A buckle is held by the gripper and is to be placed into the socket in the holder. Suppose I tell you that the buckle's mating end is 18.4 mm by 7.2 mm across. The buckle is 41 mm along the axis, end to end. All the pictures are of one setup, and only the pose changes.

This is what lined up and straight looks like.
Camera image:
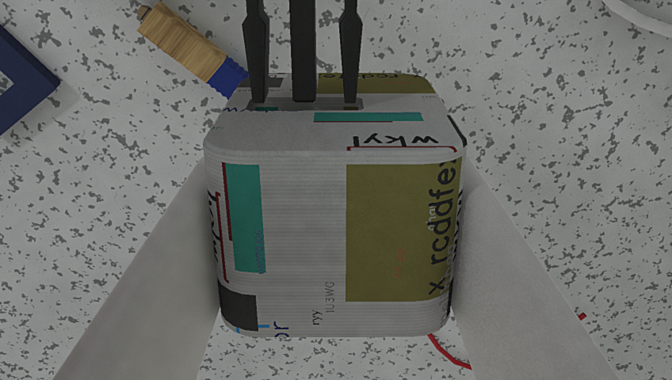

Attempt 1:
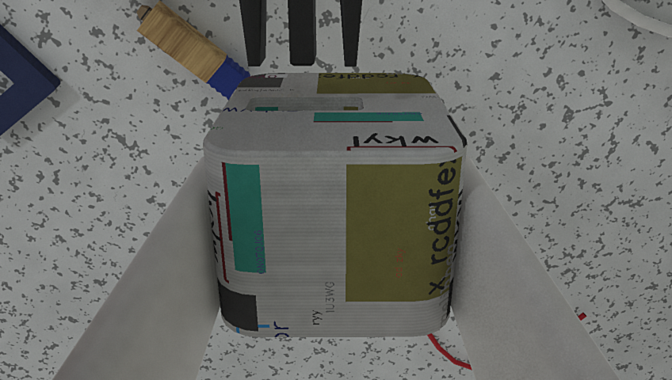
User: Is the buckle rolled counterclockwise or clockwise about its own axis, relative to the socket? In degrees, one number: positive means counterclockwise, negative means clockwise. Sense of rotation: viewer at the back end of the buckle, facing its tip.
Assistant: -1
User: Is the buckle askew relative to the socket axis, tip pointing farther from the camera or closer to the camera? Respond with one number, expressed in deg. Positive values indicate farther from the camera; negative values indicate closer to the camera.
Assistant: 0
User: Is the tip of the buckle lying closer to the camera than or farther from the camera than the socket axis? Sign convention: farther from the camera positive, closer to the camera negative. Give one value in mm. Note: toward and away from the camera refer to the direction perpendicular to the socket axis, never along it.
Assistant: -1.9
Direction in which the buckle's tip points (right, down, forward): [0.00, 0.91, 0.42]

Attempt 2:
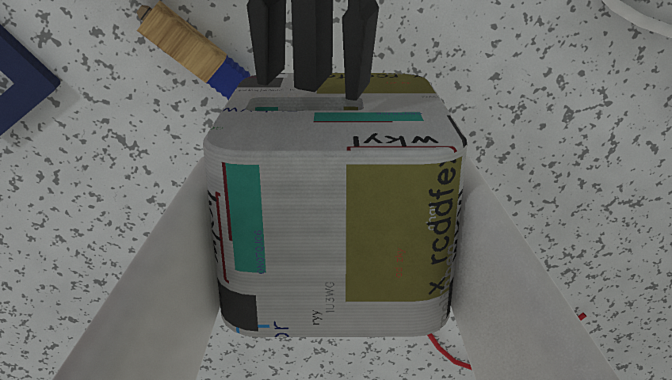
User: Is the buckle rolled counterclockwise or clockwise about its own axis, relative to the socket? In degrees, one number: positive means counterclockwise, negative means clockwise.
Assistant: -20
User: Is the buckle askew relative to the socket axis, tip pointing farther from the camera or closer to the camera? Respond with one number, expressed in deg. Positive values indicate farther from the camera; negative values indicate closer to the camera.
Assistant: +11
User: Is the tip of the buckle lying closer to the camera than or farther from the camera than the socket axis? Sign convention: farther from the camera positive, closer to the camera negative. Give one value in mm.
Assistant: -3.0
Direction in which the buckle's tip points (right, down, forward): [-0.01, 0.81, 0.59]

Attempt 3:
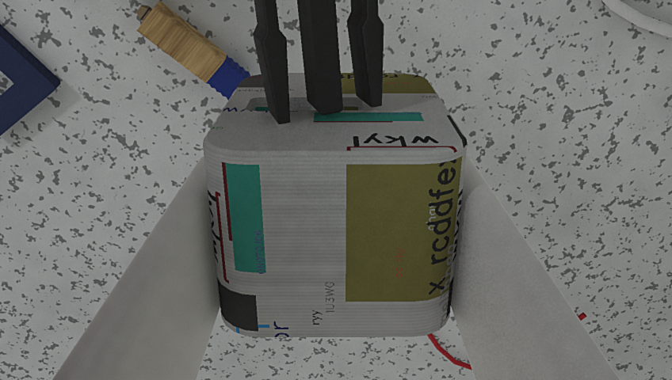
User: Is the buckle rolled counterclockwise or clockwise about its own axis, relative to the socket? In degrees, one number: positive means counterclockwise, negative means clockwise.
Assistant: +18
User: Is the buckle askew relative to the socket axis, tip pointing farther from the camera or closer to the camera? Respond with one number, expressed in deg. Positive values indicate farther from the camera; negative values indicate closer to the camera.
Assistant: +2
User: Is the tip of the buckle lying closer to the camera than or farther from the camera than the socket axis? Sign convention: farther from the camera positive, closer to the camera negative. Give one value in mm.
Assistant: -5.7
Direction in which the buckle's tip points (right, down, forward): [0.07, 0.89, 0.45]

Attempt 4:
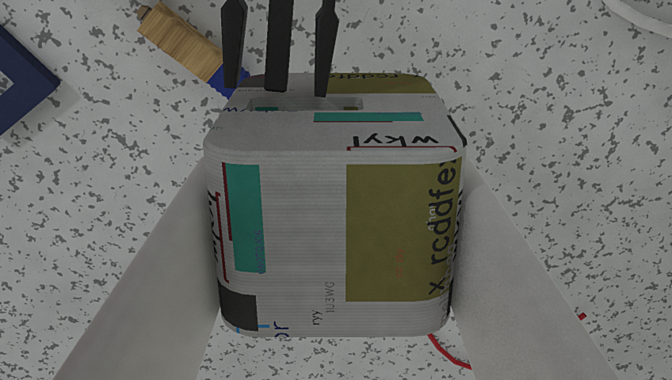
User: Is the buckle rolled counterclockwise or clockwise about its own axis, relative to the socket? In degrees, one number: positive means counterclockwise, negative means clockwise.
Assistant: +2
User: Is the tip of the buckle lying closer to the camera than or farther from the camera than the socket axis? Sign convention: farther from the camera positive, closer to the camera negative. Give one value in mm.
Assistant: +2.8
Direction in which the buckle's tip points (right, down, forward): [-0.11, 0.91, 0.41]

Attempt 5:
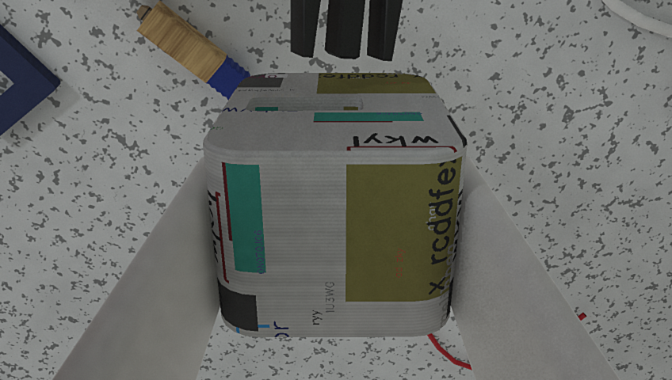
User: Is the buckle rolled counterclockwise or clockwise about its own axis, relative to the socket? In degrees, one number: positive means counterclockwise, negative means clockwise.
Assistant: +22
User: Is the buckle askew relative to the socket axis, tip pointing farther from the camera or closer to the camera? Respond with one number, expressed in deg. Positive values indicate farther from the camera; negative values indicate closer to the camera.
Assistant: -5
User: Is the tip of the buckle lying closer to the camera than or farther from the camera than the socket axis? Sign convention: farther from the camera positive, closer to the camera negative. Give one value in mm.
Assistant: +7.8
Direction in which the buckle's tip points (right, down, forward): [-0.09, 0.94, 0.34]

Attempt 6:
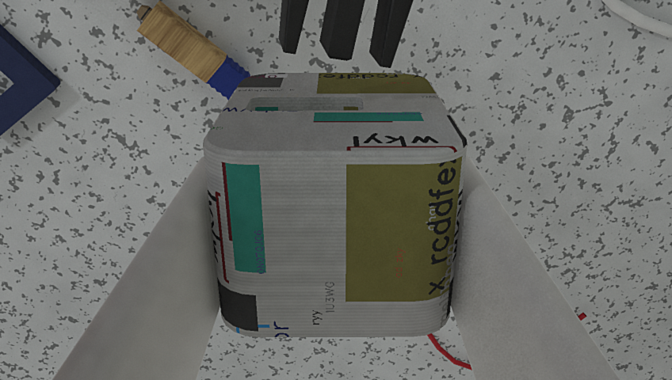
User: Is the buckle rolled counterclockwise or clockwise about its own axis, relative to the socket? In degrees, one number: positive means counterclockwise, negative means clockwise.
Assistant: +12
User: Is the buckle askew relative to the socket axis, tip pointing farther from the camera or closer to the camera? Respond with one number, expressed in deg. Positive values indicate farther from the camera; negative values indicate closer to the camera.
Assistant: +5
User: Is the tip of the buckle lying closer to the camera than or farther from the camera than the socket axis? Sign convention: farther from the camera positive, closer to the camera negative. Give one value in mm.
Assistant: -4.5
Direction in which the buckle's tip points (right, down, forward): [-0.21, 0.85, 0.49]

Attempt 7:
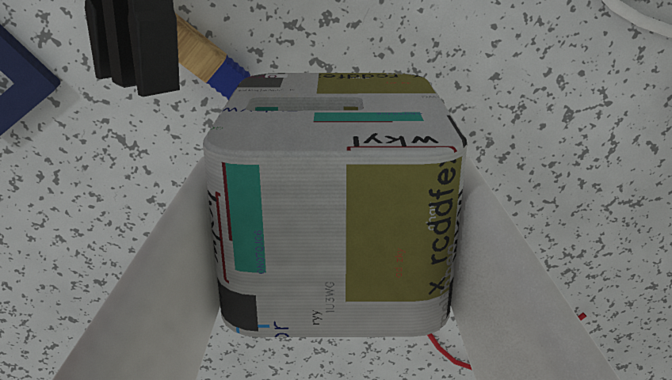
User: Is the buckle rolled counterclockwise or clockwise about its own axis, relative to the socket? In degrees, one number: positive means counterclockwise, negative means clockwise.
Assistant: -43
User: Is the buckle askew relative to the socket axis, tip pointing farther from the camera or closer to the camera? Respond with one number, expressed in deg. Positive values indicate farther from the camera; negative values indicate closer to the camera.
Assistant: +1
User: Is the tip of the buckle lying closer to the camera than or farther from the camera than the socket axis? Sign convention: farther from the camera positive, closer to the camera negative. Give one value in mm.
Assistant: +13.9
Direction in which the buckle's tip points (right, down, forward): [-0.05, 0.91, 0.42]
